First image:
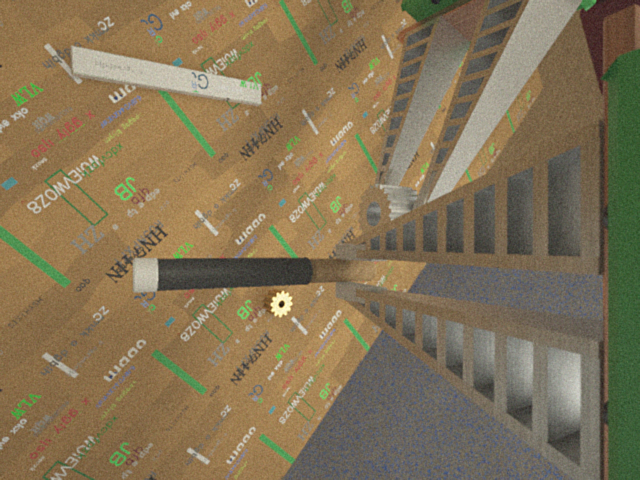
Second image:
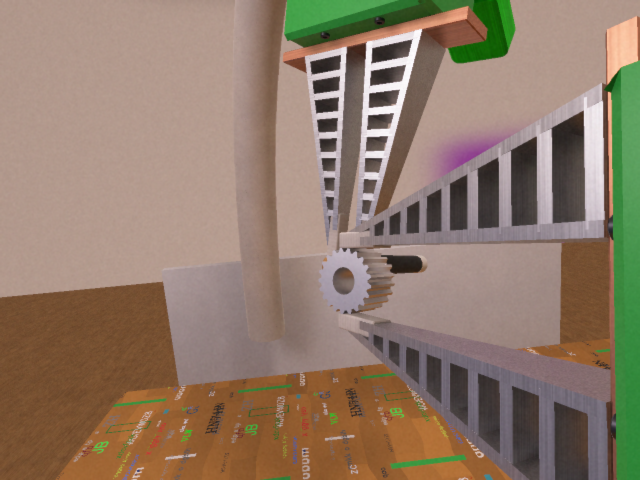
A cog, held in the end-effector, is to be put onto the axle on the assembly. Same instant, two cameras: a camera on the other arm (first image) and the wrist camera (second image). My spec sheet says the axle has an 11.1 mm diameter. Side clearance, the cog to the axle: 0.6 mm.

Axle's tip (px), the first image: (372, 269)
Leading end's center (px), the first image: (373, 214)
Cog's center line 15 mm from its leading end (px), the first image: (398, 215)
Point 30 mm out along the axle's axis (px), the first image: (420, 268)
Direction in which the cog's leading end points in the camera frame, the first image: [-0.90, -0.01, -0.45]
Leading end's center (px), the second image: (368, 279)
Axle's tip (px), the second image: (327, 266)
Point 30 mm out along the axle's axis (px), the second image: (286, 267)
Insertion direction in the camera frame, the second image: [0.66, 0.03, 0.75]
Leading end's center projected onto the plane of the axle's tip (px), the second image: (369, 279)
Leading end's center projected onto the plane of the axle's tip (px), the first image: (371, 213)
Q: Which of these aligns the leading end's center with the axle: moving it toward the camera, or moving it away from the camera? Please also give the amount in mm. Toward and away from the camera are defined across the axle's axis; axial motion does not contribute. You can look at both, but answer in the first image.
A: Toward, 2 mm
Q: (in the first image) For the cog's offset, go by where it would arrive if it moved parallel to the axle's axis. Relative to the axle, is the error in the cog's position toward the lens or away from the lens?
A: Away from the lens
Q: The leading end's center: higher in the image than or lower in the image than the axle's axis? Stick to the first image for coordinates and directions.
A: Higher
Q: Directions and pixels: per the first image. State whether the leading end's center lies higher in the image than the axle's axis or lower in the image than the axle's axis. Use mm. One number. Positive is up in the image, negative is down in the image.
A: 27
